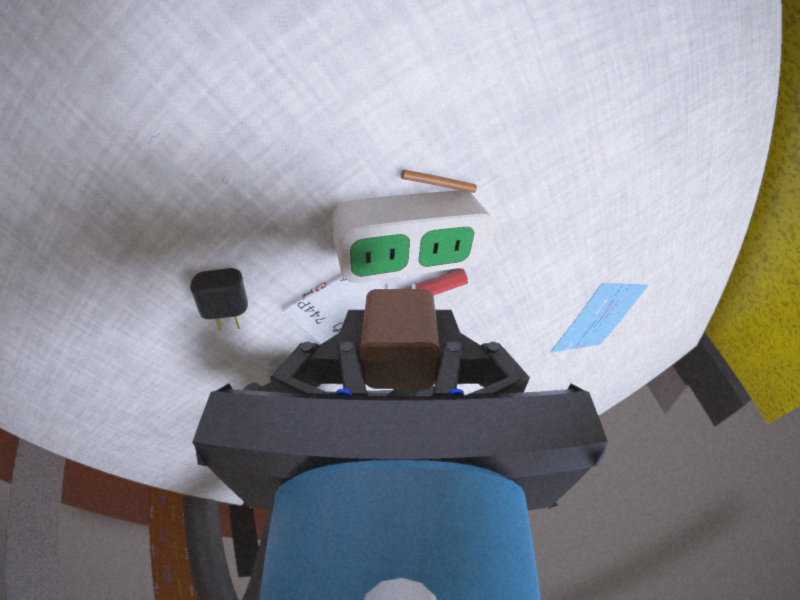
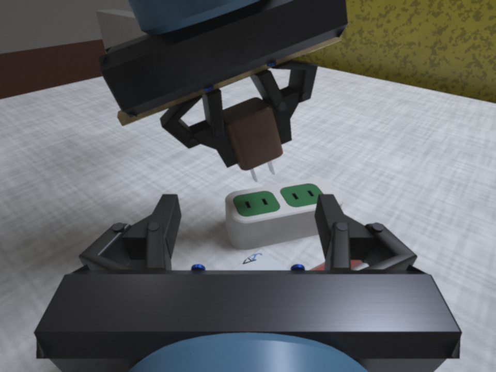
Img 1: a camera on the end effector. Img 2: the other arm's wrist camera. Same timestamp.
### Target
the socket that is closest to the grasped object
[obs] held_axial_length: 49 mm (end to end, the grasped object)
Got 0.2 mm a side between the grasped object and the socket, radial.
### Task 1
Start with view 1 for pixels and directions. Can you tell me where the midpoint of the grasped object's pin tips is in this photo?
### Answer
(400, 288)
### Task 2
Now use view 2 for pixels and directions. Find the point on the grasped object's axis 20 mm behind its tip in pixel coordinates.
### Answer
(255, 151)
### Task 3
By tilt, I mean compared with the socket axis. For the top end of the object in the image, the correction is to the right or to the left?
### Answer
right
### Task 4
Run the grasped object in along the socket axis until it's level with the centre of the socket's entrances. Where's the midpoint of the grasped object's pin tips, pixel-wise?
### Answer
(262, 203)
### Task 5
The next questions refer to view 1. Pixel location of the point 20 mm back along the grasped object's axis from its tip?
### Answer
(400, 317)
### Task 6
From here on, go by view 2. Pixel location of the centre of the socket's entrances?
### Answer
(256, 203)
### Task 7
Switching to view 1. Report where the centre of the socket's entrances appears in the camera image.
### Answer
(380, 255)
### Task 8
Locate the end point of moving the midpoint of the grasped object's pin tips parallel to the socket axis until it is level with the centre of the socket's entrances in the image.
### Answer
(387, 258)
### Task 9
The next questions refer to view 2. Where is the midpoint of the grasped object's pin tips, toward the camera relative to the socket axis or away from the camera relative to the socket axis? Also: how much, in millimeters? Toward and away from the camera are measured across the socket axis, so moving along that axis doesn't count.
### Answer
Toward, 0.6 mm
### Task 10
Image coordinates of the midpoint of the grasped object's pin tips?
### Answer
(263, 176)
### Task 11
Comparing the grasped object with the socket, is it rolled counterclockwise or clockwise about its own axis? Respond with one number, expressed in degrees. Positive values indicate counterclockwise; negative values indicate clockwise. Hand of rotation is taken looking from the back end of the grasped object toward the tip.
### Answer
+2
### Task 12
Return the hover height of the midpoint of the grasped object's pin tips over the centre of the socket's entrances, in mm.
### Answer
23.7 mm
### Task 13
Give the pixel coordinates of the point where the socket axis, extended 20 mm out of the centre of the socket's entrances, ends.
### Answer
(257, 180)
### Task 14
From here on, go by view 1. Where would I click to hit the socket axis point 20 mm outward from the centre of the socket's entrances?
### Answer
(390, 281)
